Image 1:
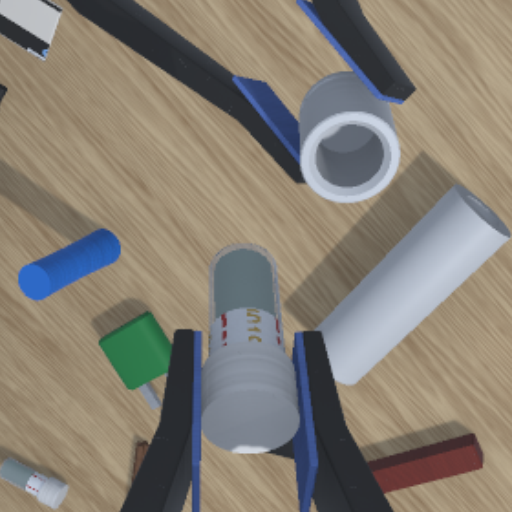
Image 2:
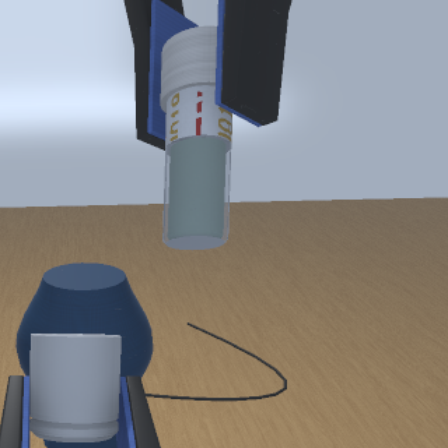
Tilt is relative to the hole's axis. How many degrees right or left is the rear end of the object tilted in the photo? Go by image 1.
4° right.

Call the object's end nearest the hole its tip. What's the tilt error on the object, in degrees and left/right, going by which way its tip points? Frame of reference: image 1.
4° left

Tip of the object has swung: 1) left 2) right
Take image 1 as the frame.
1

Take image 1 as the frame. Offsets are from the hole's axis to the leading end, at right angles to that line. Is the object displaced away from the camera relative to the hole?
Yes

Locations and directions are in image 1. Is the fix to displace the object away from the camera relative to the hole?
No

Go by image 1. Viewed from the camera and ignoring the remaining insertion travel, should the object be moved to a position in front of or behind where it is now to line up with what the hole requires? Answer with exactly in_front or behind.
in_front

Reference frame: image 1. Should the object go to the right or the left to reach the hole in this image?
The right

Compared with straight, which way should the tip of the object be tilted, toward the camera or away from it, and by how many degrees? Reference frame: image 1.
Away from the camera, 5°

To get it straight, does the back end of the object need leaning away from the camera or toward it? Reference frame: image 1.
Toward the camera
